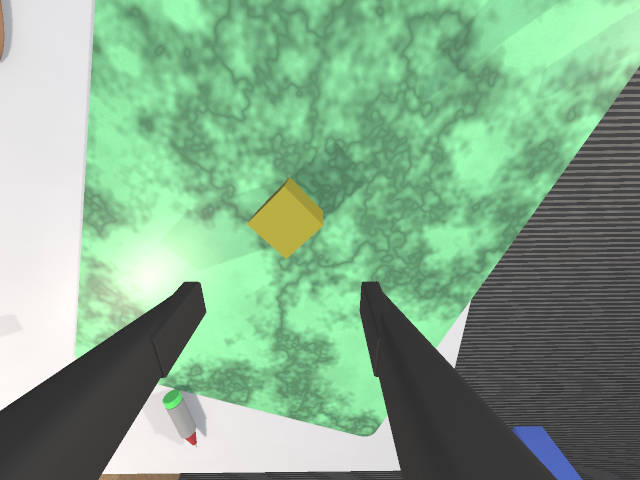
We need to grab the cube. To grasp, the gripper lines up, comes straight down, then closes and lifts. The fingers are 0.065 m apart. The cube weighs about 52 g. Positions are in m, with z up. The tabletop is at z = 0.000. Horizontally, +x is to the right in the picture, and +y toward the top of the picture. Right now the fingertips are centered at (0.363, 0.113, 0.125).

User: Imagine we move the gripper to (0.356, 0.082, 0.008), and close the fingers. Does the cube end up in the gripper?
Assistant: No.

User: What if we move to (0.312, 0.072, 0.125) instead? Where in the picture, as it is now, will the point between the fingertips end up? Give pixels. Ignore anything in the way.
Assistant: (179, 369)

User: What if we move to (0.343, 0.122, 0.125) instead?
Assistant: (229, 276)

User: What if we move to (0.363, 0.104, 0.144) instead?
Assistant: (276, 348)
